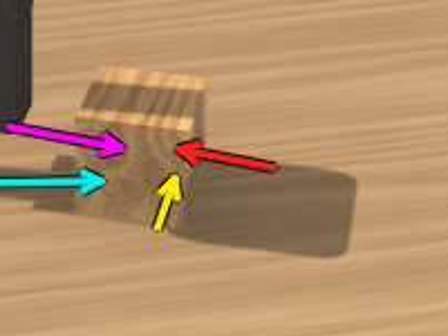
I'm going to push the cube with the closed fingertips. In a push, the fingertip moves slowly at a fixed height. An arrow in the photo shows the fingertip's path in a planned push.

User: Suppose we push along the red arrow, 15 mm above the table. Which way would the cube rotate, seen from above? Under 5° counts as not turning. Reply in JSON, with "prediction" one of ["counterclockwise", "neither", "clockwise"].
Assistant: {"prediction": "neither"}
